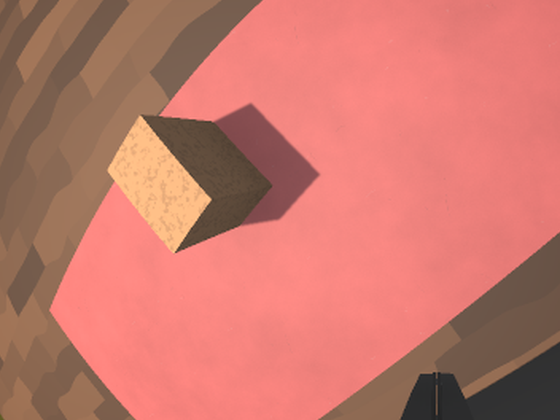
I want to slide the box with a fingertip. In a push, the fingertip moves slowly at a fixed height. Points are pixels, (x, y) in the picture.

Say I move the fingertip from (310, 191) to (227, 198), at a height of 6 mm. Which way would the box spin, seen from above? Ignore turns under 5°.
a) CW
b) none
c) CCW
a
